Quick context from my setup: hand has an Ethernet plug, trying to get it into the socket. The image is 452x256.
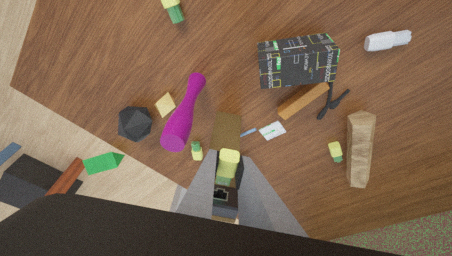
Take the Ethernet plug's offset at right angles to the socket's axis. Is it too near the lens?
No
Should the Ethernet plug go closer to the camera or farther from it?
Closer
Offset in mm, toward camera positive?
-6.4 mm
